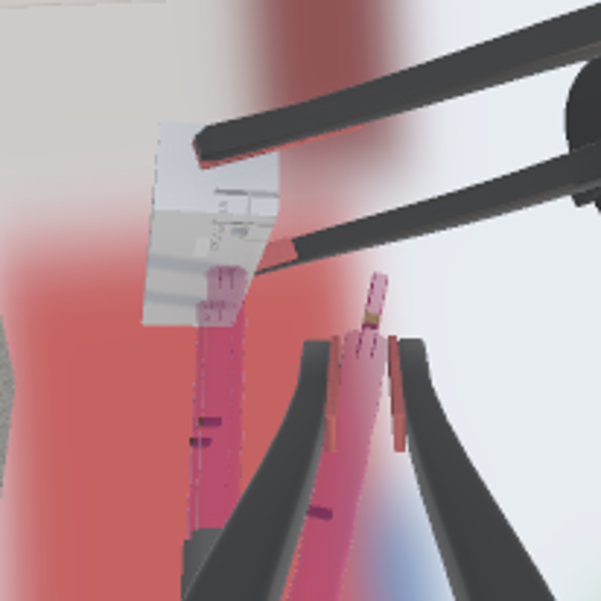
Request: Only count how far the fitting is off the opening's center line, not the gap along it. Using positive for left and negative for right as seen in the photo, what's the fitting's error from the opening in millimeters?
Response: -24 mm
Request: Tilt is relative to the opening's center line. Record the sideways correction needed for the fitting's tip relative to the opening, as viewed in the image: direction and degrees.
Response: Left, 13.3°
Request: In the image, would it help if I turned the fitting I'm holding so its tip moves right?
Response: No
